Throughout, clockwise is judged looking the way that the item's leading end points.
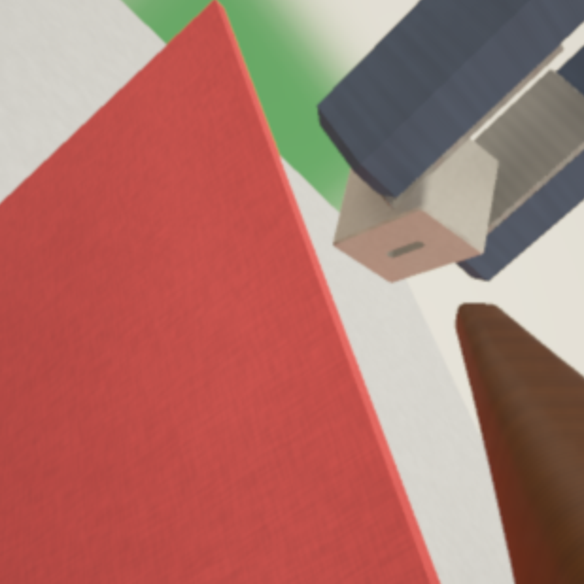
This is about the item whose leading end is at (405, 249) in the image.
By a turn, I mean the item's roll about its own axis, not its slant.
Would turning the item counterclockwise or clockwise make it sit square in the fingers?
Counterclockwise
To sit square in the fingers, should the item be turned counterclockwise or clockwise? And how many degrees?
Counterclockwise, 13 degrees
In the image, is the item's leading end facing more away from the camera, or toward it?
Toward
